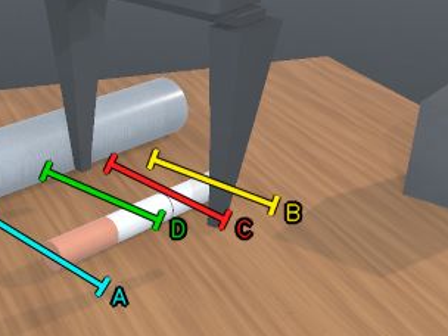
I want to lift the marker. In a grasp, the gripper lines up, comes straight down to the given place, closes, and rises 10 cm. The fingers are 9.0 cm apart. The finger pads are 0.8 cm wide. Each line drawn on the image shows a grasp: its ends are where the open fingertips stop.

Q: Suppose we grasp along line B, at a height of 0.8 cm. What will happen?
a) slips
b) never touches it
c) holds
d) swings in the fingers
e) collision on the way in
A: c
